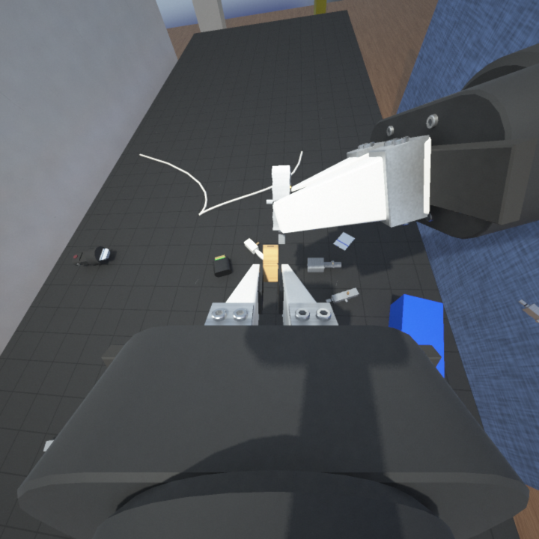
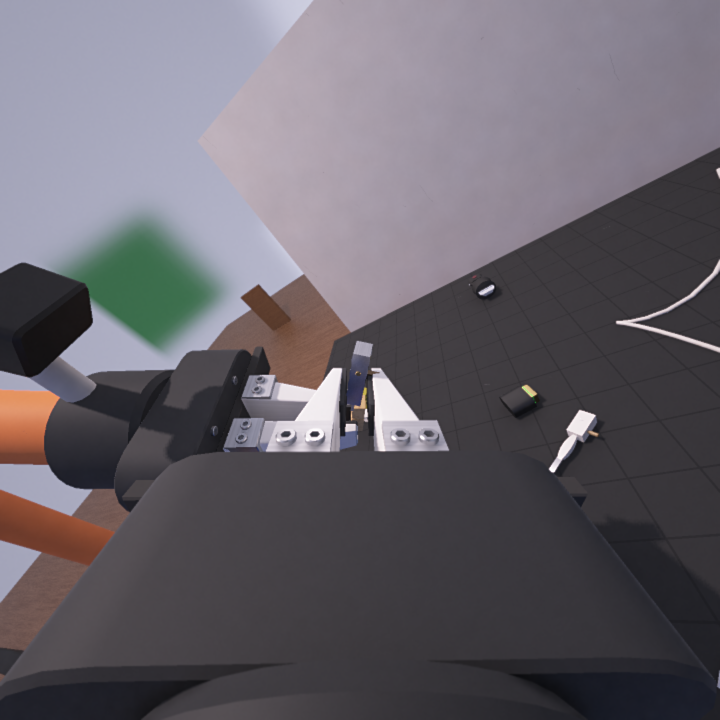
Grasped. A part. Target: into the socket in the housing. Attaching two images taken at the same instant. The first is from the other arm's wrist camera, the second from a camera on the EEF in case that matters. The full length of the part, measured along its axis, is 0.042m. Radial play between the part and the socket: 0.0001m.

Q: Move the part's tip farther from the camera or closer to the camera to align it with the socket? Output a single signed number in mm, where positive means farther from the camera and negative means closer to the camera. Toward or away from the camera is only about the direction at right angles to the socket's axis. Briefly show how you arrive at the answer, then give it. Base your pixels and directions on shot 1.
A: Shot 1: leading end at [281, 243], socket at [270, 246]
Shot 2: leading end at [352, 408], socket at [358, 401]
Let g be the gap along the axis, d the offset away from shot 1's camera, and s the offset to the right in shot 1
s ≈ 6.9 mm
In shot 1 it looks 1.5 mm out along the axis: 0.95 g + 0.31 d - 0.01 s = 1.5
In shot 2 it looks -3.0 mm across the axis (right is positive): 1.0 d + 0.06 s = -3.0
Solving: g = 2.8 mm, d = -3.4 mm
Answer: +3.4
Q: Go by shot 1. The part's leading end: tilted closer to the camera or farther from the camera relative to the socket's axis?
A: closer
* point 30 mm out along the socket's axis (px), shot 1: [270, 195]
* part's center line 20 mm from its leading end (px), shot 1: [281, 209]
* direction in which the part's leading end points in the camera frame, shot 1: [0.02, 0.93, 0.36]
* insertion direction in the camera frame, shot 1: [0.00, 0.91, 0.42]
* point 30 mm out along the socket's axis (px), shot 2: [362, 363]
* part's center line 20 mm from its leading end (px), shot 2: [357, 383]
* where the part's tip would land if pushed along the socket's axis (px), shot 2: [352, 411]
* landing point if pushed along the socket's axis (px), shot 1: [281, 248]
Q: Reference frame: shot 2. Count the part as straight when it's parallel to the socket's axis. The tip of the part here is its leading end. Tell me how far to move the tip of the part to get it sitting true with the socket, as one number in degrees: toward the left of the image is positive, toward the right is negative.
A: -3°
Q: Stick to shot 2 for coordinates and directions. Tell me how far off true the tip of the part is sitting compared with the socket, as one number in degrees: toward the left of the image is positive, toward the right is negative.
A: 3°
